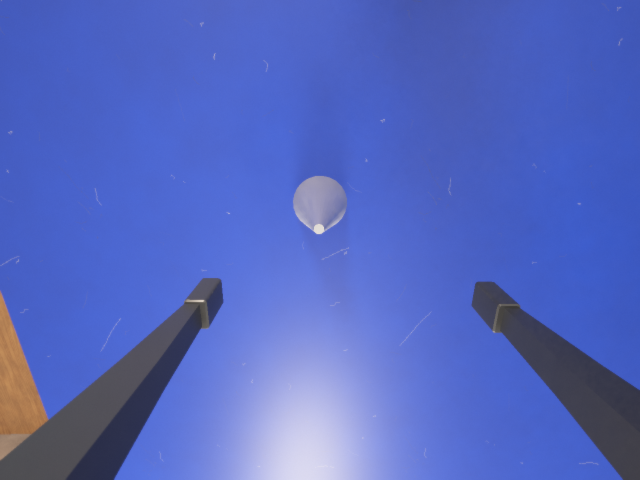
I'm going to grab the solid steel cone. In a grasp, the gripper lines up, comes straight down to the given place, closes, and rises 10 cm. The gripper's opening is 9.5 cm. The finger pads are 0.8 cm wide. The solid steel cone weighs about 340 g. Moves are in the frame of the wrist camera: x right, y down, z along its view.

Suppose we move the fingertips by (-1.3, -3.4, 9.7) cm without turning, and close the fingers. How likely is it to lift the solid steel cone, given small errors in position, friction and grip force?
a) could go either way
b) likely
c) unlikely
b

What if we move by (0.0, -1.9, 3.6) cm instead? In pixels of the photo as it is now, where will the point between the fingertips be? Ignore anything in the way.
(341, 242)

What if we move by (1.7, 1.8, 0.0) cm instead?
(392, 341)

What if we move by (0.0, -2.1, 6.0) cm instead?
(338, 238)

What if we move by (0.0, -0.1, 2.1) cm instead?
(343, 282)

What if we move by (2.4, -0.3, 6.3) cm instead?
(379, 269)

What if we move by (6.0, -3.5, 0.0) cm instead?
(504, 199)

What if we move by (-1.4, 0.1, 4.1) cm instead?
(312, 281)

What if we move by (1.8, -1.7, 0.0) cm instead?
(393, 248)
